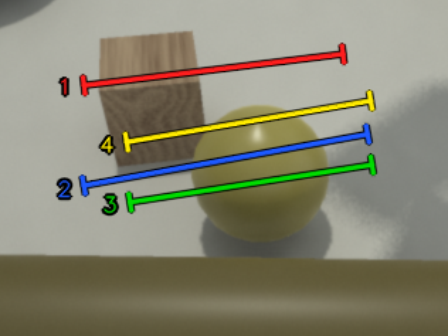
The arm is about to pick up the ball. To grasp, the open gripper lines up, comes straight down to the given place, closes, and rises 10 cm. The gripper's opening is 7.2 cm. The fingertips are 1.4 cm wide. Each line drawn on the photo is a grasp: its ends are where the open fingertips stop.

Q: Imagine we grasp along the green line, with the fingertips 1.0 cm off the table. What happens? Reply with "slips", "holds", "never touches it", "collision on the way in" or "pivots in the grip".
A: holds
